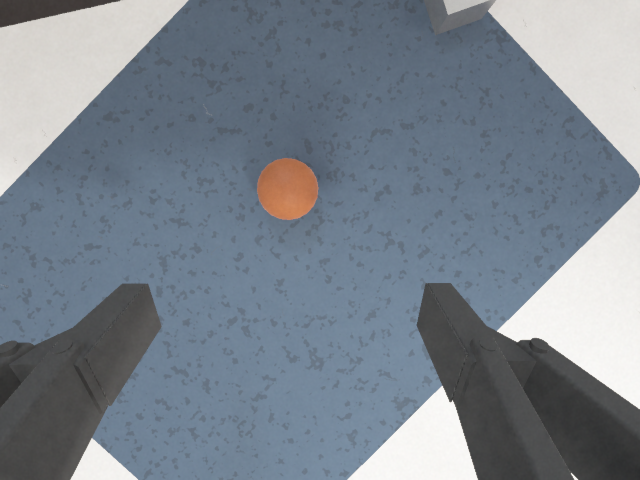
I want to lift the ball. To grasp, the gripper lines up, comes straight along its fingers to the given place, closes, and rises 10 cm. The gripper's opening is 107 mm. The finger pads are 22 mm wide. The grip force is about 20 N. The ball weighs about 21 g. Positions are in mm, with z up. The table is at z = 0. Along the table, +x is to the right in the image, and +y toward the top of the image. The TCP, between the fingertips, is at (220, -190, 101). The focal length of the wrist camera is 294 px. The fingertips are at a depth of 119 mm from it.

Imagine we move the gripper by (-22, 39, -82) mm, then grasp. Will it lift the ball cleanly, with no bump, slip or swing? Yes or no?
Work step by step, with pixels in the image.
Open fingertips: (186, 216) and (345, 216)
Their height above the table: 19 mm
Way in: clear.
The fingers overlap it by 13 mm from their tips.
They meet a corner or a slope.
That's too steep for friction to hold.
Answer: No

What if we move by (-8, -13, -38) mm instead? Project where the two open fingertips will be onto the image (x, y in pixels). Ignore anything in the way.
(178, 311) and (379, 310)

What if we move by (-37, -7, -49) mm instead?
(136, 294) and (325, 294)

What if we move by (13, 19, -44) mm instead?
(222, 251) and (416, 251)

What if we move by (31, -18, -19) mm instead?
(244, 332) and (469, 331)
